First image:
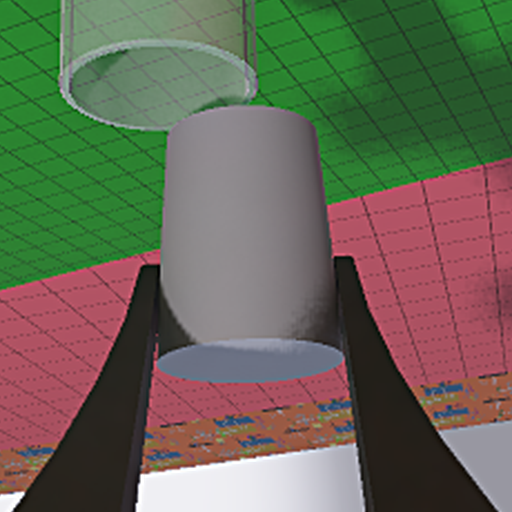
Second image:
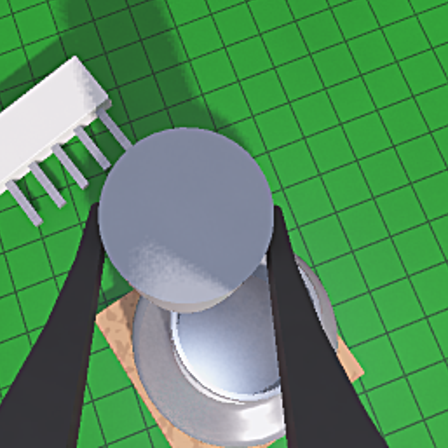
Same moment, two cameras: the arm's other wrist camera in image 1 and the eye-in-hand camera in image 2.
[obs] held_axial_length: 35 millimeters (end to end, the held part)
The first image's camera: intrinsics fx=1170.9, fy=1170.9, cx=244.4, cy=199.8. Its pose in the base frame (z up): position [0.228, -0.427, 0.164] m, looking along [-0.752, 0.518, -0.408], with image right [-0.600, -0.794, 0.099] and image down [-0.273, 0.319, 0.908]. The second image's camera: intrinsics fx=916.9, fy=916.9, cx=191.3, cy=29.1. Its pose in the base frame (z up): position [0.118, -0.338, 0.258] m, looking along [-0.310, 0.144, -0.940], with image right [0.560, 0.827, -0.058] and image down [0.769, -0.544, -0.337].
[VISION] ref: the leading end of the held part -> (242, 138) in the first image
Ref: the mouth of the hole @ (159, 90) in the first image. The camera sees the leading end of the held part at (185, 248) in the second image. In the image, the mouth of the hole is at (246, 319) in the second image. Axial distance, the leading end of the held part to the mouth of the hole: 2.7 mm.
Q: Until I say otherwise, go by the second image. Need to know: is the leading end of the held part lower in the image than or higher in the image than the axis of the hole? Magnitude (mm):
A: 12.4 mm higher

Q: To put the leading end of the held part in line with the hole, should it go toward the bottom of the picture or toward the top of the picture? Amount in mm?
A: 12.4 mm down

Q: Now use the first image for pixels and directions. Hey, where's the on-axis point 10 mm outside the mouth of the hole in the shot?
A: (159, 153)

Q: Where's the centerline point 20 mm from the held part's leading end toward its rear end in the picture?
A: (246, 261)

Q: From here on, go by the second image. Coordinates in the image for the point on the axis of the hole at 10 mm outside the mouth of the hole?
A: (250, 314)

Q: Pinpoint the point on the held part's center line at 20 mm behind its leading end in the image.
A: (186, 230)

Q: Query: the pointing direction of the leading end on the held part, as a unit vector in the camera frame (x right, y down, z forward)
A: [-0.01, 0.38, 0.93]

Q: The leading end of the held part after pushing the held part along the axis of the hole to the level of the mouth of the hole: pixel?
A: (185, 251)

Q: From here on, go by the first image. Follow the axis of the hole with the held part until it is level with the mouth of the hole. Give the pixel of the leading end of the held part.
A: (241, 122)

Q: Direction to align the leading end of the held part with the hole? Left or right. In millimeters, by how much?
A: 12.2 mm left

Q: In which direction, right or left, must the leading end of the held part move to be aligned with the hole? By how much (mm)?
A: 12.2 mm left
